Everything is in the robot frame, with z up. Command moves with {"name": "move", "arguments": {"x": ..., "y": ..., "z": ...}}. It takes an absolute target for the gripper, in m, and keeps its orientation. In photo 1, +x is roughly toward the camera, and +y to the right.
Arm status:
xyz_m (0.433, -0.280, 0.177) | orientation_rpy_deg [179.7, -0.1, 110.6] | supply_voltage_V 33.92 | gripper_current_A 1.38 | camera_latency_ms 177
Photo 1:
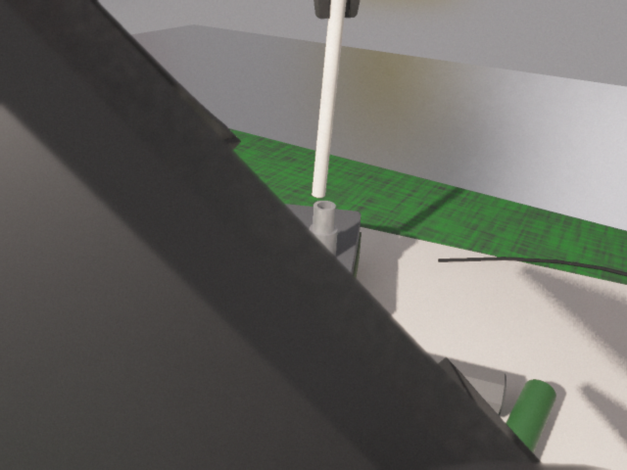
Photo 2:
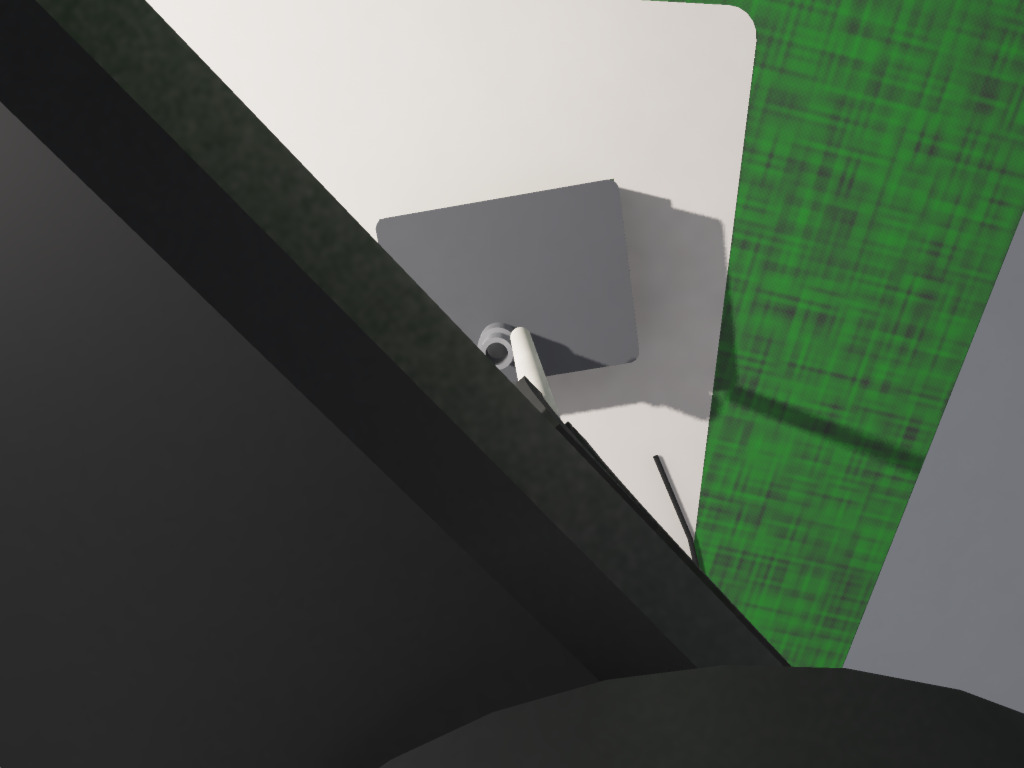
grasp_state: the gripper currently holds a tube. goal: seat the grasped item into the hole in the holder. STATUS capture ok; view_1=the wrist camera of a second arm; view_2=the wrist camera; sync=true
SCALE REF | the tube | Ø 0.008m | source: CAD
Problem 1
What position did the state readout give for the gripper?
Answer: (0.433, -0.280, 0.177)

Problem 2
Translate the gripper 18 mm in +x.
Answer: {"name": "move", "arguments": {"x": 0.451, "y": -0.280, "z": 0.177}}
